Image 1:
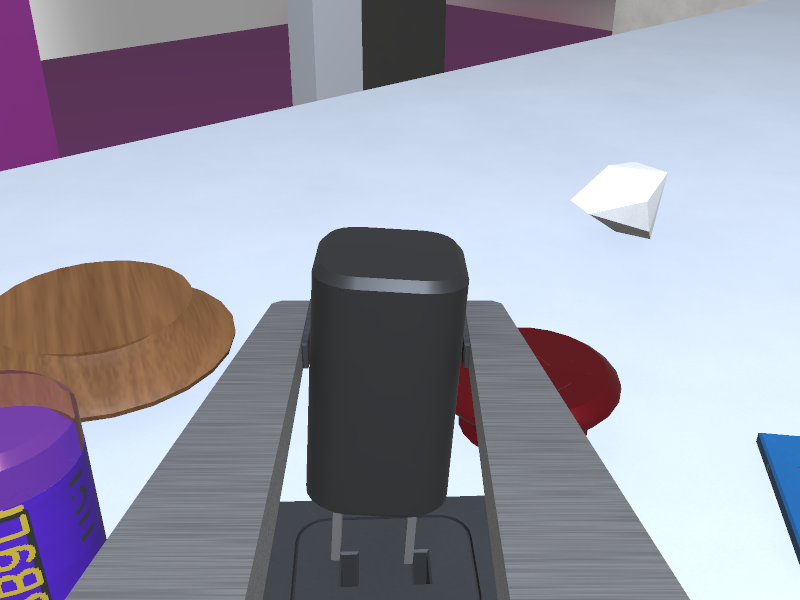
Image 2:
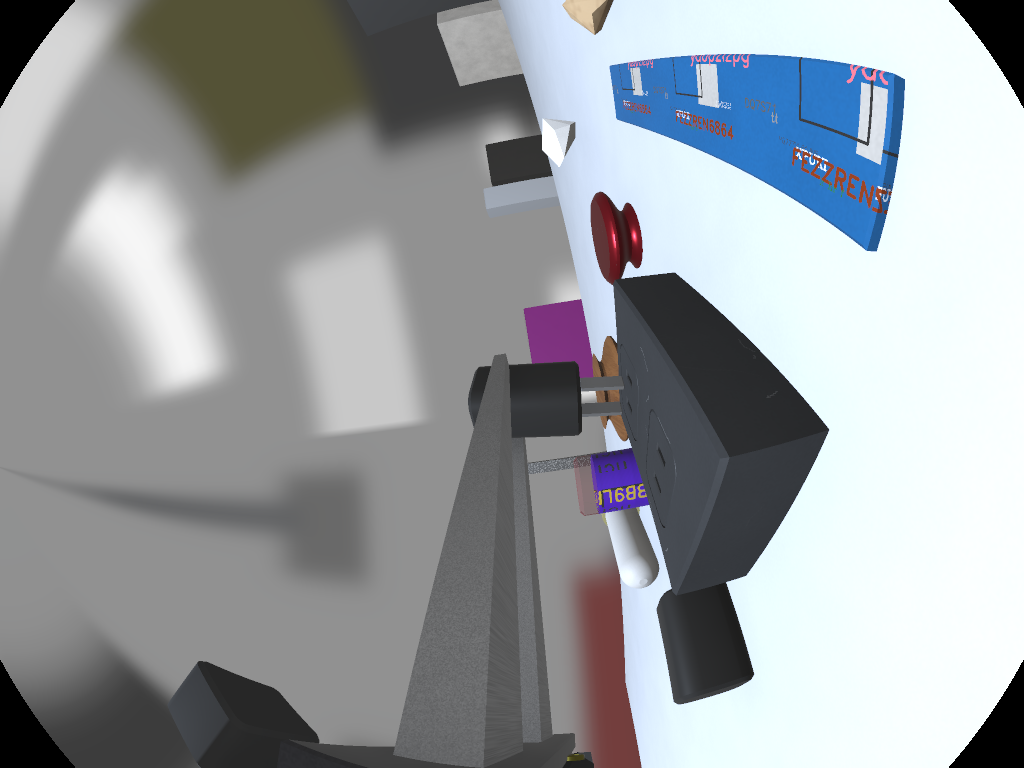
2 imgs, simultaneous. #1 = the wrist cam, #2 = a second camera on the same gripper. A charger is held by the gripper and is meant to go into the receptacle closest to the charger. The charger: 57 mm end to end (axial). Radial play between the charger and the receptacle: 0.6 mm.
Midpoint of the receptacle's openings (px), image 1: (384, 567)
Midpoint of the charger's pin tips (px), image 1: (372, 551)
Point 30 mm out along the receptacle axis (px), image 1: (383, 430)
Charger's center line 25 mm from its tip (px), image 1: (380, 430)
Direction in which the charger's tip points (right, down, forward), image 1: [-0.06, 0.92, 0.39]
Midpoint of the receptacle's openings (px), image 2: (629, 392)
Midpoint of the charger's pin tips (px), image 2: (622, 395)
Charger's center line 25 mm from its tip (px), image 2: (557, 398)
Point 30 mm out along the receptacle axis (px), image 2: (550, 405)
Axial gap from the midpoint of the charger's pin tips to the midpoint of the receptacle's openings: 2.2 mm
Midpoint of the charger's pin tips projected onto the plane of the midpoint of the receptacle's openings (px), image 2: (628, 394)
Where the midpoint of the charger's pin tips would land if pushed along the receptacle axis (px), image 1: (372, 561)
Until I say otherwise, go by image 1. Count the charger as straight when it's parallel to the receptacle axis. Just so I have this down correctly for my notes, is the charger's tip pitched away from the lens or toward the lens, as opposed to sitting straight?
Toward
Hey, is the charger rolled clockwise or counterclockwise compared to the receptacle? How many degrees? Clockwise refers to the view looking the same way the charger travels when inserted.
3° clockwise
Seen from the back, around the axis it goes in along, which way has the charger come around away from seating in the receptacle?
Clockwise
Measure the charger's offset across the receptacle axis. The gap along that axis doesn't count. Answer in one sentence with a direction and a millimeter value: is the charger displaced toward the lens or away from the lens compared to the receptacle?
It is displaced 1.6 mm away from the lens.
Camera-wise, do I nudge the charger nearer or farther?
nearer
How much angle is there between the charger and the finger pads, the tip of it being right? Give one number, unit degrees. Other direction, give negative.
-4
